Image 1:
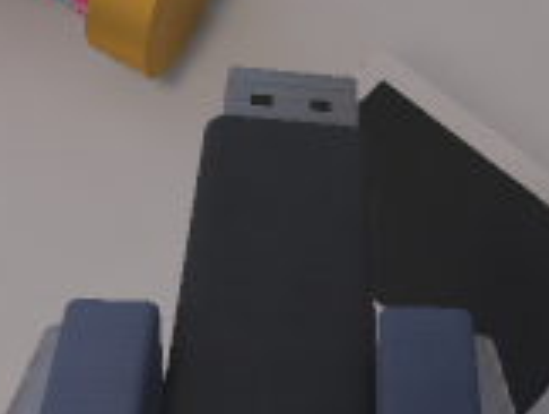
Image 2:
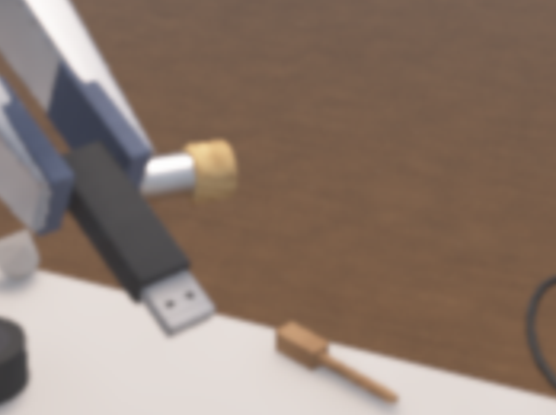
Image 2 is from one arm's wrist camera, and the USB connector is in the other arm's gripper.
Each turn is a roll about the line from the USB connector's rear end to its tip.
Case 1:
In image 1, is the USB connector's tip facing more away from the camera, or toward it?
Away
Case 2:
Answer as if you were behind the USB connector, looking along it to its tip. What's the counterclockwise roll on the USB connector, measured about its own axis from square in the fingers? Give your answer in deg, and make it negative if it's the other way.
-5
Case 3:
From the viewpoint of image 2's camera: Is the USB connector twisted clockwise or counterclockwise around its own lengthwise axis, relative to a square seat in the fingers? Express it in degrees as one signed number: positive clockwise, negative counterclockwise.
-5
